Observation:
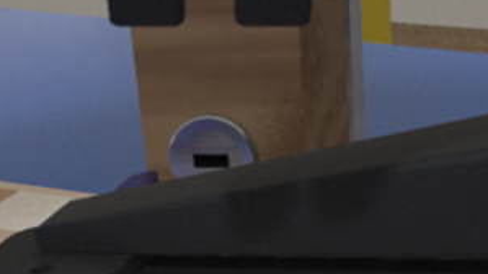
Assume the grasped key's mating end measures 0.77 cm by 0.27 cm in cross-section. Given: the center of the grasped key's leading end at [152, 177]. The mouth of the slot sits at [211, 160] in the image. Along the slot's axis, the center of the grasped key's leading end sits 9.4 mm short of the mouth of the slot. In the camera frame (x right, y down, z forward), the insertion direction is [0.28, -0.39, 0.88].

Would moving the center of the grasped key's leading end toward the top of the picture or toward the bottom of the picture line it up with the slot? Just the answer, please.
up

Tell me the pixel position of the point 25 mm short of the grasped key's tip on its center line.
[109, 218]

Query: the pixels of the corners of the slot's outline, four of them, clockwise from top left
[192, 154], [228, 153], [229, 167], [194, 167]

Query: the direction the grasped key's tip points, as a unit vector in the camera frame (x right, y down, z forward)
[0.28, -0.39, 0.88]

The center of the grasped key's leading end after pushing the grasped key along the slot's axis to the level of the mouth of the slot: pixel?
[166, 164]

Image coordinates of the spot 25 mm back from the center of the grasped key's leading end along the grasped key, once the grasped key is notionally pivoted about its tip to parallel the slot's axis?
[109, 218]
